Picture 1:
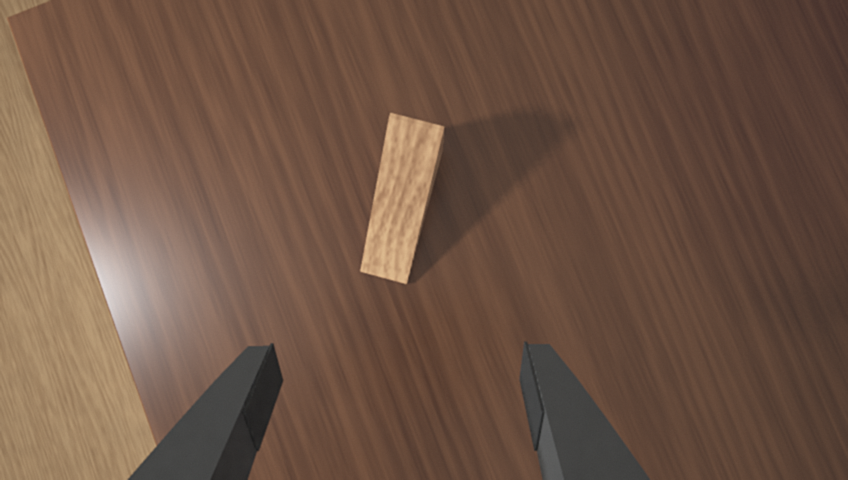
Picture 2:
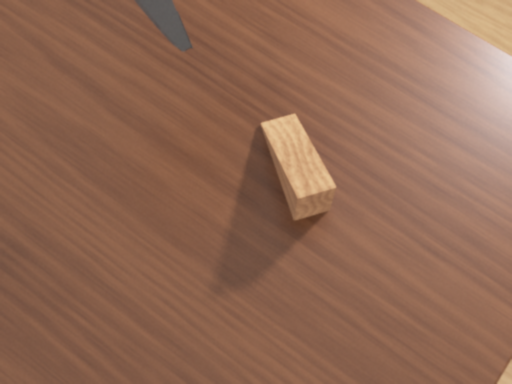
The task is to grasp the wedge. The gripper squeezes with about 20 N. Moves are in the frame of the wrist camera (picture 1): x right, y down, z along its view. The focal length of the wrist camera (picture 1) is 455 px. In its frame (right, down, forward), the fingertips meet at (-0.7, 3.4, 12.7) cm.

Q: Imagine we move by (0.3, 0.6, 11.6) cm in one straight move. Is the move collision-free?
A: No.

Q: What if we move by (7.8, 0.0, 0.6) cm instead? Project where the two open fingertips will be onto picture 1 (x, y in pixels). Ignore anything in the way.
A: (549, 356) and (784, 355)
